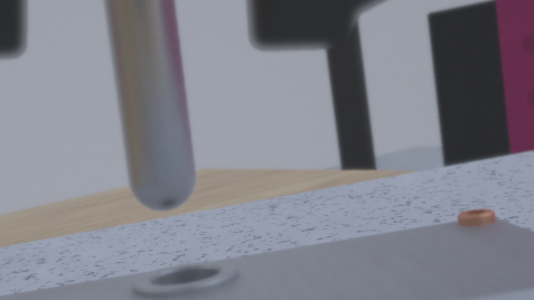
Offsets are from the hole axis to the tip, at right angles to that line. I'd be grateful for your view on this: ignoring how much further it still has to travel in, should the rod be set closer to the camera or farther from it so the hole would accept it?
closer
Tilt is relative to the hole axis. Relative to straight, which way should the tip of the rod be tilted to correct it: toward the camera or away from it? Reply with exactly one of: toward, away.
toward
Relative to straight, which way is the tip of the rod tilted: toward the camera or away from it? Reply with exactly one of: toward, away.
away
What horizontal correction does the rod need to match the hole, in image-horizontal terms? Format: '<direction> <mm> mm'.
right 1.2 mm
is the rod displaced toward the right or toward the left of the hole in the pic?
toward the left
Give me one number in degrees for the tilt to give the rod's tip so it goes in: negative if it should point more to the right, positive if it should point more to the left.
-2°
